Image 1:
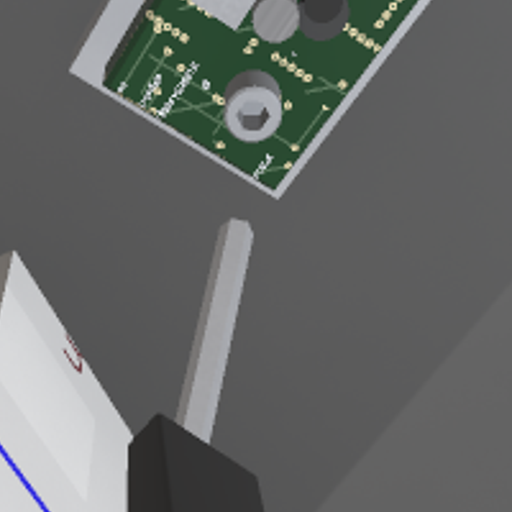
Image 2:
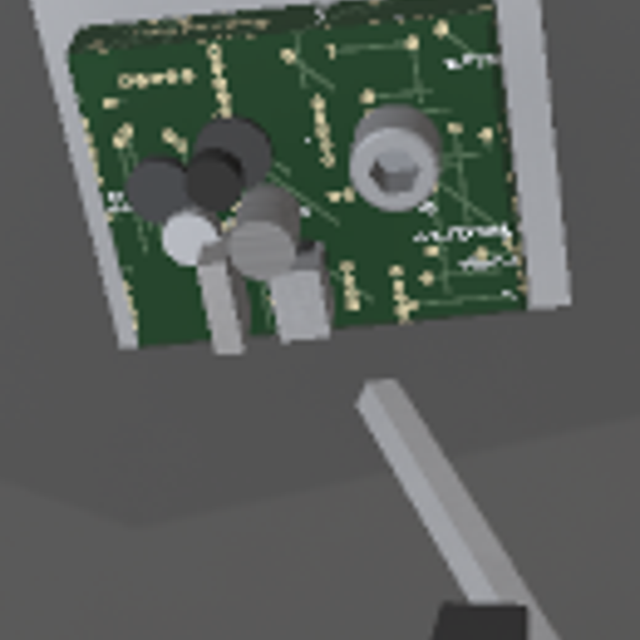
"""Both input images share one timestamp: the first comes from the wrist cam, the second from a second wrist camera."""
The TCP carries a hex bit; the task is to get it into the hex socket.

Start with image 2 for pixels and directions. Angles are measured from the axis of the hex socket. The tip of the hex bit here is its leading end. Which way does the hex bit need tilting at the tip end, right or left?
Right

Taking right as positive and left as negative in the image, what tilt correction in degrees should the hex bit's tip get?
17.8°

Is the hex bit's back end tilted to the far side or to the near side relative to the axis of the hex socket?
Near side

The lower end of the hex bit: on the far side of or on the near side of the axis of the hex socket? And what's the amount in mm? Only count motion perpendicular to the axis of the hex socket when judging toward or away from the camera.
Far side, 3 mm

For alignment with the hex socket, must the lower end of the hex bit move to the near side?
Yes

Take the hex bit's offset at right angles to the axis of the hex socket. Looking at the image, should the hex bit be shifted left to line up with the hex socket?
Yes

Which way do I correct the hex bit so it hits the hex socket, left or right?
left
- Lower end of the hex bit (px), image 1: [237, 229]
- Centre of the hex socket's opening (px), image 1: [252, 115]
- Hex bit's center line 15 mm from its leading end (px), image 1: [216, 322]
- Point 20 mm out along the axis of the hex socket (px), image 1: [255, 182]
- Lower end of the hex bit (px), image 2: [381, 399]
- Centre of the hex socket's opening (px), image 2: [394, 172]
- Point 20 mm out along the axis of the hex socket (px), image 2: [385, 271]
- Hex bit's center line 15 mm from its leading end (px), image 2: [437, 492]
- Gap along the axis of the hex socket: 36 mm
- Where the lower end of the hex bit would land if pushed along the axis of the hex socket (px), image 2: [398, 204]
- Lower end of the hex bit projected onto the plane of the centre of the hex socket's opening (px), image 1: [234, 103]

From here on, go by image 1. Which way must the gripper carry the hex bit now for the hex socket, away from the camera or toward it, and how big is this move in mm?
Away from the camera, 2 mm.

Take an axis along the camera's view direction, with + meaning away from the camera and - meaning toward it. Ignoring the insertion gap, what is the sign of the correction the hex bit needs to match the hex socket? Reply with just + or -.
+
